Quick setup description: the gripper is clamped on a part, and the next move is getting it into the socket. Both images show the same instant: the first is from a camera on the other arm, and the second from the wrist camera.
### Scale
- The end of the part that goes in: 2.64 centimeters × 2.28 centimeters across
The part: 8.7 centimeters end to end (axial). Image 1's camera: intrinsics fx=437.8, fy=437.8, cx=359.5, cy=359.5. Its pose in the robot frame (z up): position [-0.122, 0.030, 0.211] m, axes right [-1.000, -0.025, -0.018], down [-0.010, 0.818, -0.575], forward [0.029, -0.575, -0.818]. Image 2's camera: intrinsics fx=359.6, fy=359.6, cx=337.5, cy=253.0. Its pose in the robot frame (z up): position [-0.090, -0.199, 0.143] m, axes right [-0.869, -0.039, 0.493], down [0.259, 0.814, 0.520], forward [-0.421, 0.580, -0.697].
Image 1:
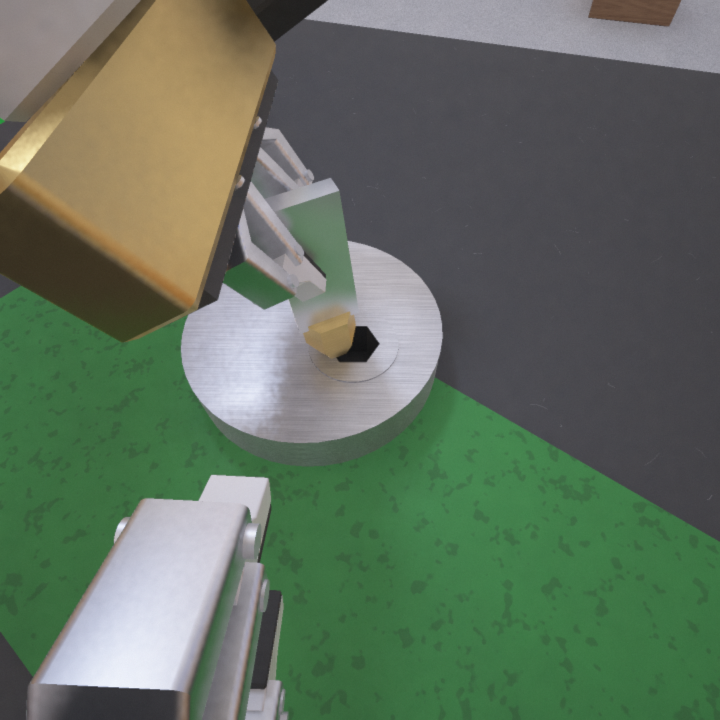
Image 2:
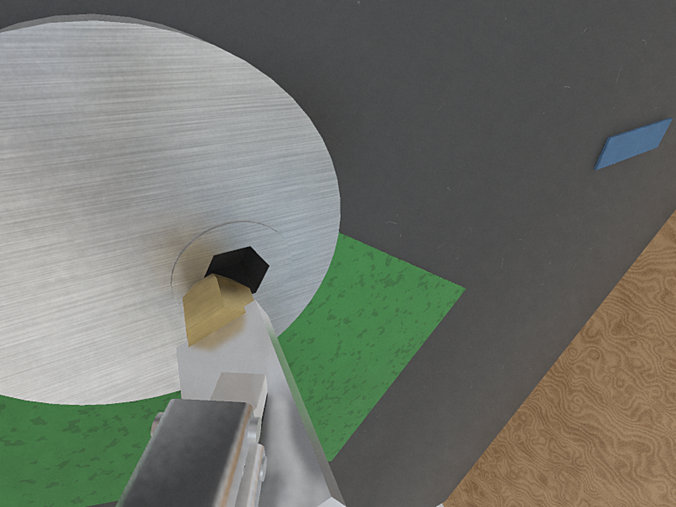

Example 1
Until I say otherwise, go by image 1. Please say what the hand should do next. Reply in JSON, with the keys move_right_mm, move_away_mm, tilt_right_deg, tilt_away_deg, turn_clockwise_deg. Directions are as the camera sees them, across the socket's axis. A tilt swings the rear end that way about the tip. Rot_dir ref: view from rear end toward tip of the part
{"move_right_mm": 9.9, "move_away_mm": 1.9, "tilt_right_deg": 5, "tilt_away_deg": -2, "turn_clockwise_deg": 23}
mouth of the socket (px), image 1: (353, 343)
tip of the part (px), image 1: (334, 346)
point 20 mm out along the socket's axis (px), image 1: (352, 318)
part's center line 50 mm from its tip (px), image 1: (316, 274)
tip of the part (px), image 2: (213, 289)
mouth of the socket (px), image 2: (236, 275)
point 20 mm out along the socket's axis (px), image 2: (253, 307)
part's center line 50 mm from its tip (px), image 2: (240, 396)
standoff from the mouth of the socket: 1.0 mm
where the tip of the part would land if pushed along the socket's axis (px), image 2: (212, 288)
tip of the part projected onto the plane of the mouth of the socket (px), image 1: (334, 347)
